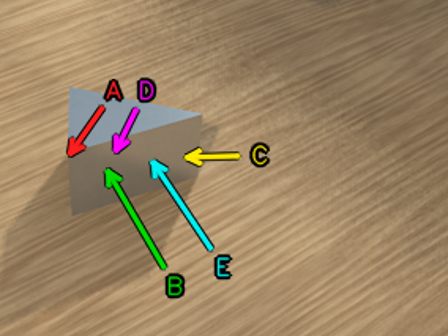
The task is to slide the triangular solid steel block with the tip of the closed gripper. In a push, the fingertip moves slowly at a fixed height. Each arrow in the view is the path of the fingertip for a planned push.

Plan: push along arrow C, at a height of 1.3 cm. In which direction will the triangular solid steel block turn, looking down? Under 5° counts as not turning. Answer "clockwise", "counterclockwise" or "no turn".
no turn
